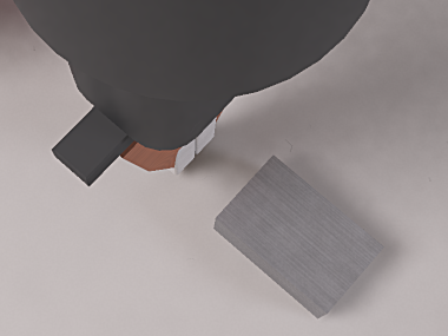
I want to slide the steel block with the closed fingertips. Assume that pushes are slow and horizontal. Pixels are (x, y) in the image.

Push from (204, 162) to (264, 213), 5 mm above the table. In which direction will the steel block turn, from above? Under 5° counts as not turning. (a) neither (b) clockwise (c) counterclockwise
a
